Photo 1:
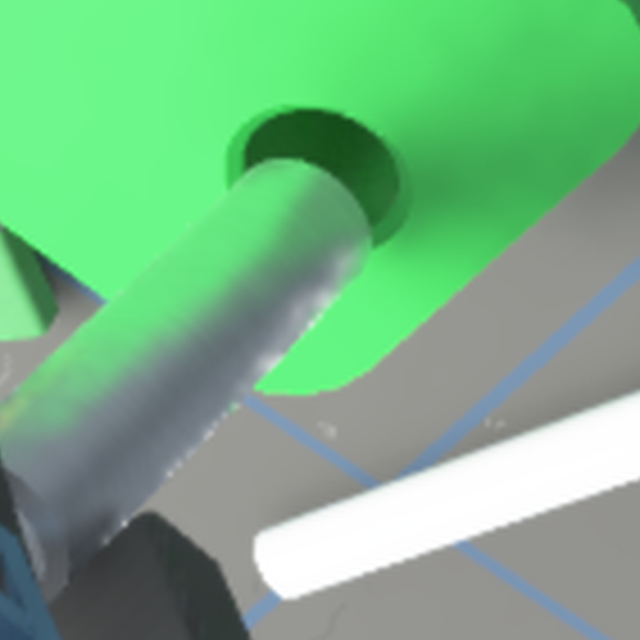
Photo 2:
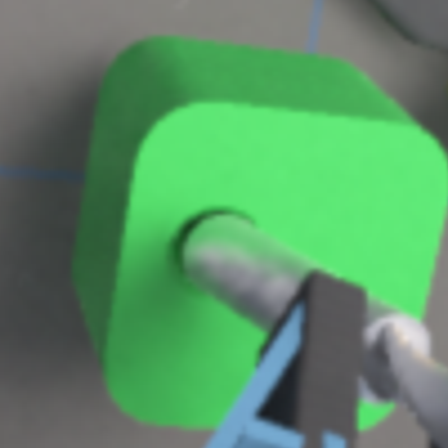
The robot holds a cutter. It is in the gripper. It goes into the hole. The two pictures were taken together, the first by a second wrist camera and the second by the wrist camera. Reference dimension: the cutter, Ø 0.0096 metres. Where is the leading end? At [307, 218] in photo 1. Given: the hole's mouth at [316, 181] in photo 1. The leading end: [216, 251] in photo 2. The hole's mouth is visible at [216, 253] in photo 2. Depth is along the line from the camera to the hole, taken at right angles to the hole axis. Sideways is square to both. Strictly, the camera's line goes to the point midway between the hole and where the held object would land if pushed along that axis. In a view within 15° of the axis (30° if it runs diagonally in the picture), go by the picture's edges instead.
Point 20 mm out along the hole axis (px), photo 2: [254, 321]
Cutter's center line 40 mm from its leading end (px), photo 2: [400, 366]
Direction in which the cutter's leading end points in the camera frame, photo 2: [-0.55, -0.20, 0.81]
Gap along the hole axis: 2 mm
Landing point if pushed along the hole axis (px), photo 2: [212, 243]
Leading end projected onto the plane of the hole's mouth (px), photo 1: [315, 198]

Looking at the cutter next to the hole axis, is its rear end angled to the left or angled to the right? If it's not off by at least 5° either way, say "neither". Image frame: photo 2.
Right

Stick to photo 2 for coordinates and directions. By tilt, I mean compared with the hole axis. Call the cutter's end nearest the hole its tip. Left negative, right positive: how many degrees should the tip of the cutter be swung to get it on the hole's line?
15°

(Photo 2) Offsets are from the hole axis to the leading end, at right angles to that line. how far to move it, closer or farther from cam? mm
farther, 1 mm

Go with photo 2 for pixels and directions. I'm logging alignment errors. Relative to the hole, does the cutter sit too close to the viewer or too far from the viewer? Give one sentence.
It sits too close to the viewer.
